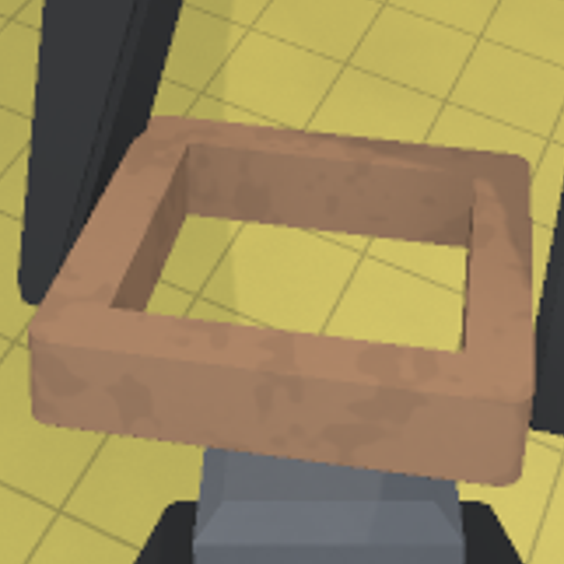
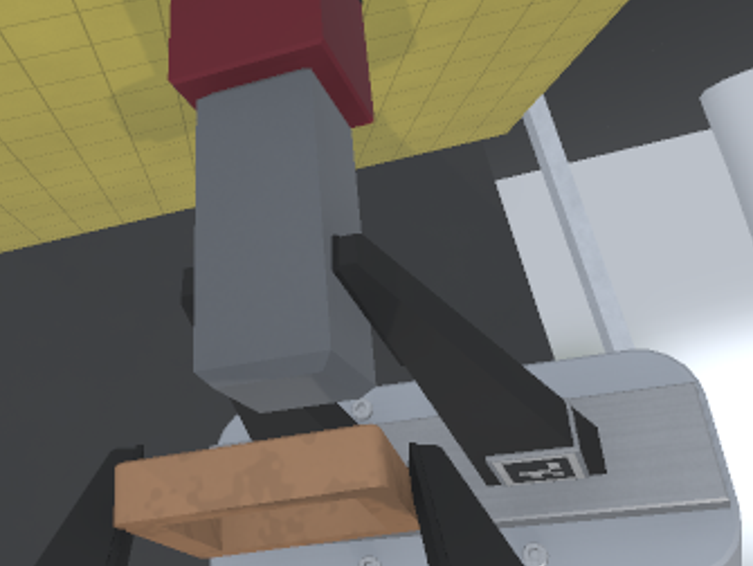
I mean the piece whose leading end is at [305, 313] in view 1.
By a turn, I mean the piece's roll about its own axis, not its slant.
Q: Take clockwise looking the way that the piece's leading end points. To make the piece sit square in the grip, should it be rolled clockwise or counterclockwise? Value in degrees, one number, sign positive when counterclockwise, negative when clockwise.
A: -15.2
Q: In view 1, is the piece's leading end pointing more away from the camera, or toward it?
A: away
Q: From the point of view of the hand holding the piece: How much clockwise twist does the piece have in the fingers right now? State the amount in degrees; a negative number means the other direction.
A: -15.2
